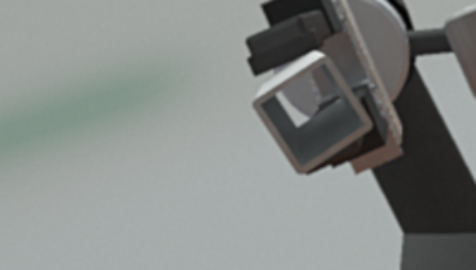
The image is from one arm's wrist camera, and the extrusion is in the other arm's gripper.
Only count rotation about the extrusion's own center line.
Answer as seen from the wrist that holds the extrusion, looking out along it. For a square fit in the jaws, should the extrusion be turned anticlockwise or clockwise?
anticlockwise
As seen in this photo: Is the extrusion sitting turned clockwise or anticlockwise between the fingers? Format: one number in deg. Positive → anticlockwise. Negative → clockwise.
+9
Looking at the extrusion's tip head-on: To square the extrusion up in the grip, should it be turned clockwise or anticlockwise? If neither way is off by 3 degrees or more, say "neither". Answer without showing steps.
clockwise
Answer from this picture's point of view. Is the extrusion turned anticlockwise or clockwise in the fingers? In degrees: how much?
9 degrees anticlockwise
